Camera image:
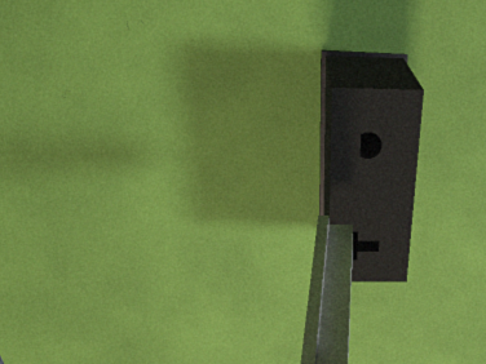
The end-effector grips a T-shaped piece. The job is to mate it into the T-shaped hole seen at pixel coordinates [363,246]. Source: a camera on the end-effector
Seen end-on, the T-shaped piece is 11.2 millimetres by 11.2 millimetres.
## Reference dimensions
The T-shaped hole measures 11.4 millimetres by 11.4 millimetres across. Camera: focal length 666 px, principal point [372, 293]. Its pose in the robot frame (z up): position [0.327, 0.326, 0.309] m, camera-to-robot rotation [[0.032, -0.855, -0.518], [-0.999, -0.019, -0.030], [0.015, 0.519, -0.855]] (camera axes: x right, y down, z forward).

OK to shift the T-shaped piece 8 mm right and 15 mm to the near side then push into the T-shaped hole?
No. That move goes the wrong way. Swing the T-shaped piece's back end 6° right and 5° to the near side, pivoting on its leading end. Twist it 3° clockwise, as seen from its back end. Shift the T-shaped piece 8 mm right and 15 mm to the far side. Then push it straight in.
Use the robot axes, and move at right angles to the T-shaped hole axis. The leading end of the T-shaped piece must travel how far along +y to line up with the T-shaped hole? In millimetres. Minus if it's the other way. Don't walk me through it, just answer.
-11
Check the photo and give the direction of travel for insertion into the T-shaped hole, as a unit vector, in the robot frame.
[0.00, 0.09, -1.00]
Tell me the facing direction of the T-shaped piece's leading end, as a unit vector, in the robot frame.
[0.11, -0.01, -0.99]
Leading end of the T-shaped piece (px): [335, 230]
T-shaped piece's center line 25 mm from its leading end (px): [332, 274]
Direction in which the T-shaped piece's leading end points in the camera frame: [0.00, -0.61, 0.79]
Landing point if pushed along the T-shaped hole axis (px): [333, 212]
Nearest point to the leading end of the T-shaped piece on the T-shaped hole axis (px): [367, 265]
